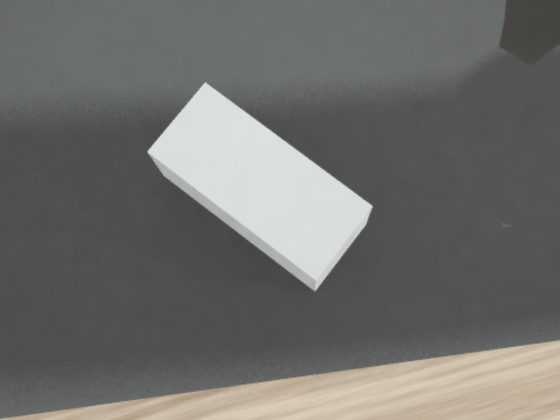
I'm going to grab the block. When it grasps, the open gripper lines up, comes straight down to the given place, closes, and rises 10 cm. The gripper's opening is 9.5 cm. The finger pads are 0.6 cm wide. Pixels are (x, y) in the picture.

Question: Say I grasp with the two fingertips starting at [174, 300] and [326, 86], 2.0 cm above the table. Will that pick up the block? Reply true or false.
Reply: true
